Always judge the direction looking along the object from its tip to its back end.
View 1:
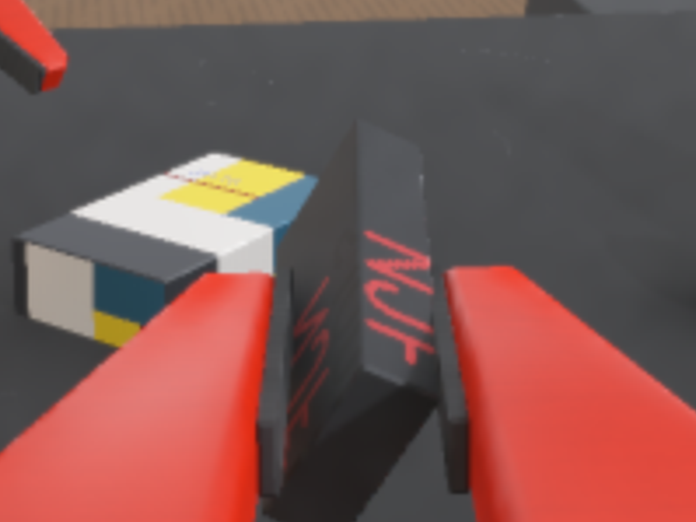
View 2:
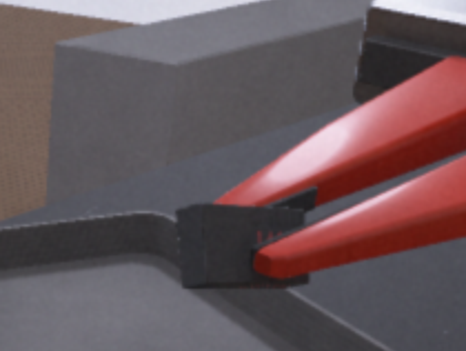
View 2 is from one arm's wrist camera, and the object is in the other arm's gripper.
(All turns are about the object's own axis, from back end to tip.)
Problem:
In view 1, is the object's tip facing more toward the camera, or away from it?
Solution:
away

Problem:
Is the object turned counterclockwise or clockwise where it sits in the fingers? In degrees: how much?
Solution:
counterclockwise, 29.3°

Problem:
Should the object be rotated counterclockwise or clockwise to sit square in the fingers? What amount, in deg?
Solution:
clockwise, 29.3°
